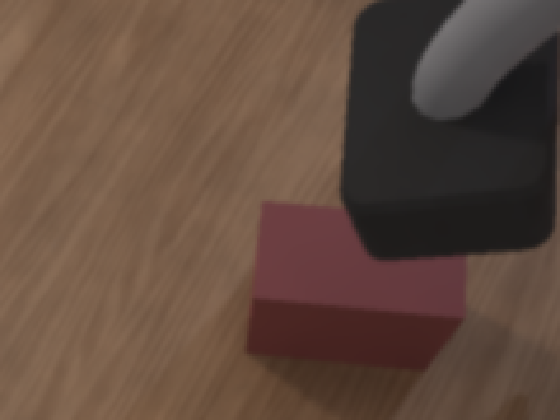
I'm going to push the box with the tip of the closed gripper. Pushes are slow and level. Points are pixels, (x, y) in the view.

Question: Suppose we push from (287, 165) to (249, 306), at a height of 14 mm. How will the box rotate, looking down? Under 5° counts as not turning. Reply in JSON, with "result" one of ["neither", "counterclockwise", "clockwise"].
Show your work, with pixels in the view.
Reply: In the view, it goes mostly down.
The center of mass is at (349, 291). Projected to the push's height, it's at (344, 302).
The push's line passes left of the center of mass.
Pushing down, left of the center of mass, turns it counterclockwise.
Answer: {"result": "counterclockwise"}
